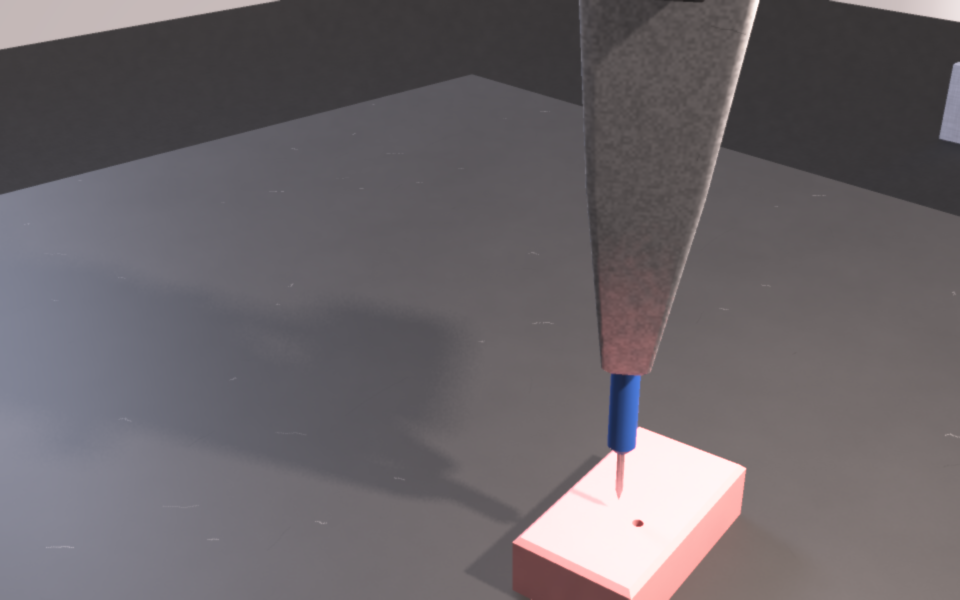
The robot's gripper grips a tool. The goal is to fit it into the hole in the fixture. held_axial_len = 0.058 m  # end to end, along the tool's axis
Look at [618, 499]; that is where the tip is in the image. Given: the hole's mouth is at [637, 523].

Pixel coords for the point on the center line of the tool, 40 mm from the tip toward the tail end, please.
[625, 377]
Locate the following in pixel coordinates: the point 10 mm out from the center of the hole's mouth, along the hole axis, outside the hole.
[639, 495]
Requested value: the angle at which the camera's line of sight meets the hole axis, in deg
51.0°
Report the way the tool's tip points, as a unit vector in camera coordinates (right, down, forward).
[0.00, 0.93, 0.37]
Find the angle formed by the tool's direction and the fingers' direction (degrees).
6.3°
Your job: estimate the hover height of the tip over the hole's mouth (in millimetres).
4 mm
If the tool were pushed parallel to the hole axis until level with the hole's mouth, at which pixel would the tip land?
[617, 509]
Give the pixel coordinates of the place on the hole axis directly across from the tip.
[638, 512]
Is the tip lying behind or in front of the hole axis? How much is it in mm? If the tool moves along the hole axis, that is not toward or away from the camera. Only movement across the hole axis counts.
Behind, 5 mm
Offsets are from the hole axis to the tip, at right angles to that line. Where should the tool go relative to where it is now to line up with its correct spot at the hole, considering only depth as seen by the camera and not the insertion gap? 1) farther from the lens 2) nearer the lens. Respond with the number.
2
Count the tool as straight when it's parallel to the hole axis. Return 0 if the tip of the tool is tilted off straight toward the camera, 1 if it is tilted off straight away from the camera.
0
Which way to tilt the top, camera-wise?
Toward the camera.
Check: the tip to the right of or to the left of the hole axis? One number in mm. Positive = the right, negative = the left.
-6
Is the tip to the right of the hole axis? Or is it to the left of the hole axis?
Left
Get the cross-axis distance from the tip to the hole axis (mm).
8 mm
